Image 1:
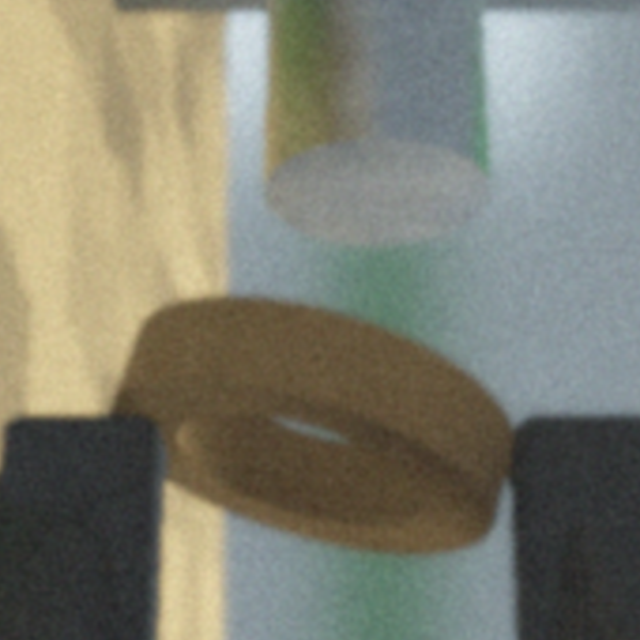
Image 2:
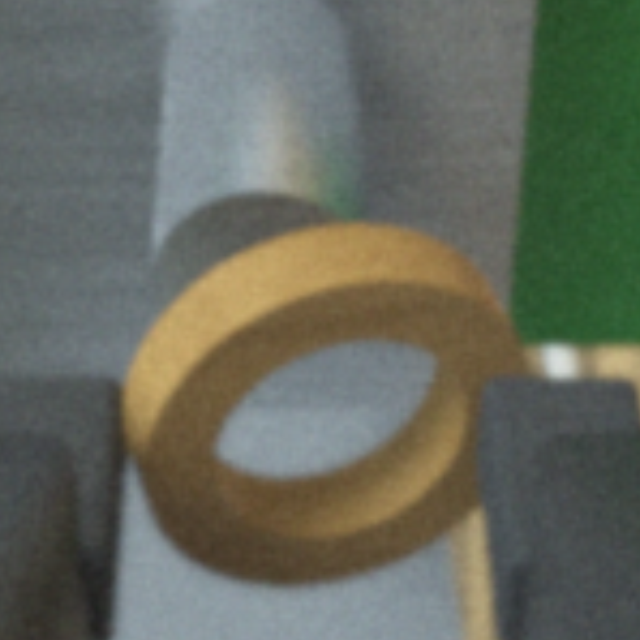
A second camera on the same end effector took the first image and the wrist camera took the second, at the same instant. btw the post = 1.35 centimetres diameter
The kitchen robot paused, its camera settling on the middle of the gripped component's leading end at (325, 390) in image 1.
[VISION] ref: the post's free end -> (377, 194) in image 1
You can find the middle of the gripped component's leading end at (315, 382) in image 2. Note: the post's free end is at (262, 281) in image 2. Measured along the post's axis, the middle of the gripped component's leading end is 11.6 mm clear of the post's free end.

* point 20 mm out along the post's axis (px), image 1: (380, 521)
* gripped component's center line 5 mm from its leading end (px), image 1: (300, 469)
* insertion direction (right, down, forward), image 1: [0.00, -0.90, 0.44]
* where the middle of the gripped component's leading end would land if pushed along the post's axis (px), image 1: (325, 209)
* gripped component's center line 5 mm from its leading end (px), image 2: (340, 440)
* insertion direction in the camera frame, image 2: [0.00, -0.66, 0.75]
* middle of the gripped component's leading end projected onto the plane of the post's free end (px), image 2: (312, 257)
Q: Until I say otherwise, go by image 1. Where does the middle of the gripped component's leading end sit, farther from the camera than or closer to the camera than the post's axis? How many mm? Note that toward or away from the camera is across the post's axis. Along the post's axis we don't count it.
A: farther, 1.8 mm
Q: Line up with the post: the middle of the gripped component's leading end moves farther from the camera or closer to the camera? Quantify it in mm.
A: closer, 1.8 mm
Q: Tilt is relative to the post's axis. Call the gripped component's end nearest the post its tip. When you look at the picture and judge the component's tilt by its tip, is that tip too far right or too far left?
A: The tip is too far right.
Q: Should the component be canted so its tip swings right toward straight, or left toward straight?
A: Left
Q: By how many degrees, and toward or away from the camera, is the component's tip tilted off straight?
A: 2 degrees, away from the camera.
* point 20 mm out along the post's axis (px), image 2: (260, 508)
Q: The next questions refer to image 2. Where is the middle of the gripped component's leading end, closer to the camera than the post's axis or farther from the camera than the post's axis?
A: closer
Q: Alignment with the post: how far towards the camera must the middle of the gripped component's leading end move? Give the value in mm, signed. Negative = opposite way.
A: -1.8
